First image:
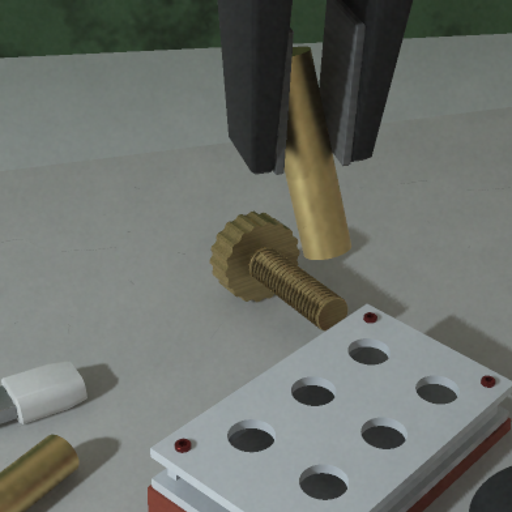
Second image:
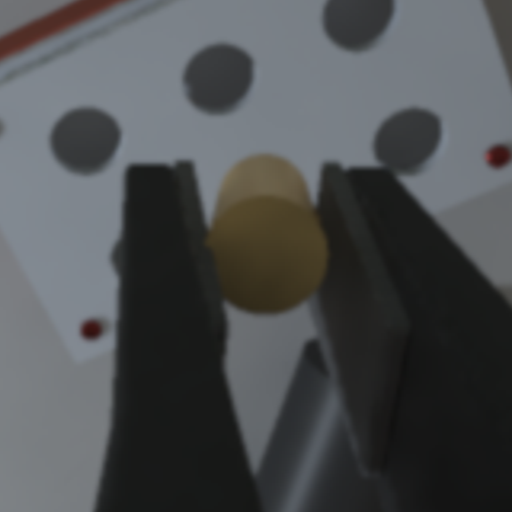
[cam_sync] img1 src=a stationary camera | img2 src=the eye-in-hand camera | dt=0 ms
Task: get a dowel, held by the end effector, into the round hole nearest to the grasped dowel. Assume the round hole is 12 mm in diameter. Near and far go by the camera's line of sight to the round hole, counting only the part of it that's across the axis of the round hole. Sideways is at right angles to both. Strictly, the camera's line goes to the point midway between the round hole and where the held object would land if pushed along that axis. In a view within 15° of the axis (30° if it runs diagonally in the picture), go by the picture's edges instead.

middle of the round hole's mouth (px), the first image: (313, 391)
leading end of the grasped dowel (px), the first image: (327, 250)
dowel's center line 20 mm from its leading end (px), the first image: (310, 171)
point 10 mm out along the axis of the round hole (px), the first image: (315, 361)
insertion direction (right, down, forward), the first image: [-0.11, 0.80, 0.58]
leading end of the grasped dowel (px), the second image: (263, 198)
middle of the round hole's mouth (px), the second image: (220, 79)
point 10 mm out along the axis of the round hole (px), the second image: (227, 101)
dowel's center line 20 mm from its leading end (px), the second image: (264, 218)
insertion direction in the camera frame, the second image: [0.01, -0.49, 0.87]
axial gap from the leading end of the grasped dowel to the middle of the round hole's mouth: 45 mm
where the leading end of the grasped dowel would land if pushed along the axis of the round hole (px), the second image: (223, 84)
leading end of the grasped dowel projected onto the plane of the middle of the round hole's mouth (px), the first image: (316, 392)
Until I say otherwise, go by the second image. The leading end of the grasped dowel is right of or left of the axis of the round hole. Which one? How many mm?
0 mm
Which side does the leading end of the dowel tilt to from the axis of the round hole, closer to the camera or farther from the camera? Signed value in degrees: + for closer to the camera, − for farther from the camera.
-19
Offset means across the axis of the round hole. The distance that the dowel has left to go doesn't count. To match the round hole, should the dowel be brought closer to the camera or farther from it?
Closer
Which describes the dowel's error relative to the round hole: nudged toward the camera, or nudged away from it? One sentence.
It's nudged away from the camera.
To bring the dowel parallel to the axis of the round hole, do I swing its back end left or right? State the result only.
right
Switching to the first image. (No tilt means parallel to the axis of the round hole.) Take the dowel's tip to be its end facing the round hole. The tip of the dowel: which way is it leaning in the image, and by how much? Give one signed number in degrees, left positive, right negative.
-16°
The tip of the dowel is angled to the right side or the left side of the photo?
It is angled to the right side.
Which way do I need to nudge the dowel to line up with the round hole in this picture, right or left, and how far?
Left, 1 mm
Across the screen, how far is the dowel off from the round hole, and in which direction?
1 mm to the right
